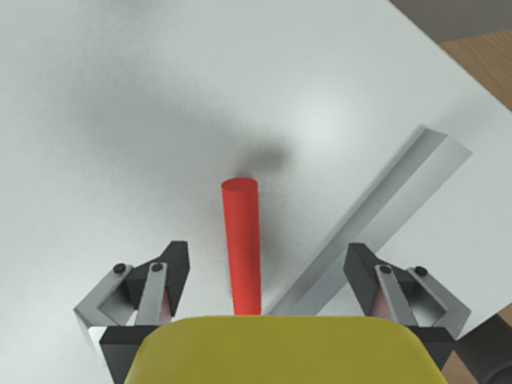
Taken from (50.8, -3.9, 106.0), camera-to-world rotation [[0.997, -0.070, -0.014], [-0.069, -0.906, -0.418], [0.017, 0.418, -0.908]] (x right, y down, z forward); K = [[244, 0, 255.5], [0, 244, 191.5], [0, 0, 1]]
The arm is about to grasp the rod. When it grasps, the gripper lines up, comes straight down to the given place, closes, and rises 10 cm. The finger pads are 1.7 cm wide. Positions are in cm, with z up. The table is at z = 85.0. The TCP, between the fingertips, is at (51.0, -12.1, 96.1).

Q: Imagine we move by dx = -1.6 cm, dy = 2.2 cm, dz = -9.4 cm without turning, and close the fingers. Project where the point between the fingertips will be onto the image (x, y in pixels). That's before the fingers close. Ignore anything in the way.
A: (240, 161)

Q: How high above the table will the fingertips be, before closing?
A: 1.7 cm

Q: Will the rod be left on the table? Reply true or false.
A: true

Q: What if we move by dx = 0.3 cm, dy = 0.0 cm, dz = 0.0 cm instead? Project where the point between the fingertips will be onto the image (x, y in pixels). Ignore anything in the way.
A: (274, 255)

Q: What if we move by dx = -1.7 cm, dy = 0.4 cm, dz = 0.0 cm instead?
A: (233, 251)
